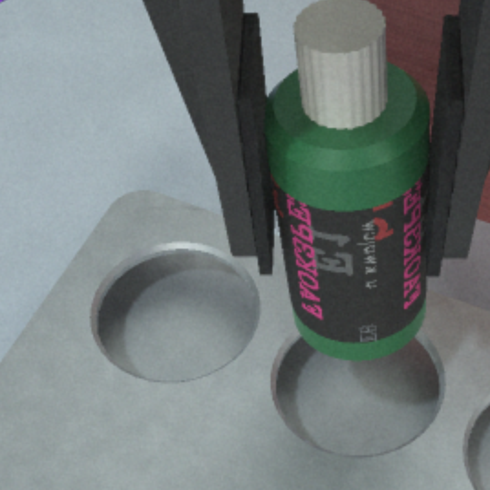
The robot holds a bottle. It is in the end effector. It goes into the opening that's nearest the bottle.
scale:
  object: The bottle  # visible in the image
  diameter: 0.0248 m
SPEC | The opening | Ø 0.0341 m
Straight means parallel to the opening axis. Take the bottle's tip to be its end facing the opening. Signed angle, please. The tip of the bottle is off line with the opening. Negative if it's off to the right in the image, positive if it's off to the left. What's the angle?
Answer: -4°

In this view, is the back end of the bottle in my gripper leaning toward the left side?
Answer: Yes

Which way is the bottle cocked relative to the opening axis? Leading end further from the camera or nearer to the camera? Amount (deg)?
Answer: 5 deg nearer

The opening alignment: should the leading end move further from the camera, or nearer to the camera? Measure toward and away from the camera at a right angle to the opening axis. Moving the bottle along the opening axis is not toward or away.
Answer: Nearer

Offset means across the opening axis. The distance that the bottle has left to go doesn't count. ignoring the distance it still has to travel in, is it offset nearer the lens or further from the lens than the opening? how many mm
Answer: further from the lens, 2.2 mm
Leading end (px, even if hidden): (359, 314)
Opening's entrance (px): (358, 379)
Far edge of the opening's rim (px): (359, 310)
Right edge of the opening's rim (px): (440, 381)
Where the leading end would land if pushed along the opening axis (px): (358, 370)
